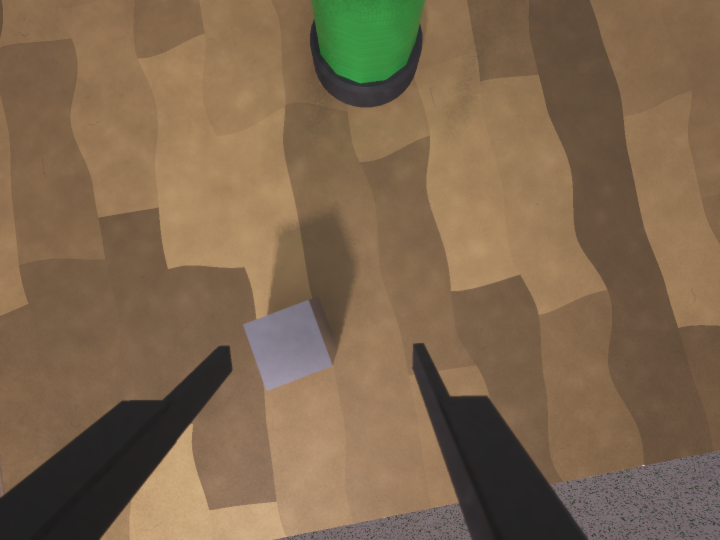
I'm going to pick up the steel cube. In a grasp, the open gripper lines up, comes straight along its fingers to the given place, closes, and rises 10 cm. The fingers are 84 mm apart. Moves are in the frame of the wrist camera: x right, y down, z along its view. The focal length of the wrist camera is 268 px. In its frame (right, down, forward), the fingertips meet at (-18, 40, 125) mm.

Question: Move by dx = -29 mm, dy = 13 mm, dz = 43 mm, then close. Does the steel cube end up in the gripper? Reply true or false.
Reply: false

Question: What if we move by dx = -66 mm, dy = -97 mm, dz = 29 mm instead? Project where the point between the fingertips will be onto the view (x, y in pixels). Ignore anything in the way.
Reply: (214, 171)

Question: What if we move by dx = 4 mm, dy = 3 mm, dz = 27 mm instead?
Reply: (336, 346)

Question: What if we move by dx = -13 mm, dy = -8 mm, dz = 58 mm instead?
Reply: (314, 316)

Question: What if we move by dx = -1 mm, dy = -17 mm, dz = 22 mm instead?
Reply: (325, 313)

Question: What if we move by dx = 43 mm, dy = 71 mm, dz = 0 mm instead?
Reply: (413, 508)

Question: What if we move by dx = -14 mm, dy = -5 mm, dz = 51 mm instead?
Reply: (312, 323)

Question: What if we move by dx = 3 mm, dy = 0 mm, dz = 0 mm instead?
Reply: (327, 356)

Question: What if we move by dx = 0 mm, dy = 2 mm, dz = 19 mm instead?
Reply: (327, 348)
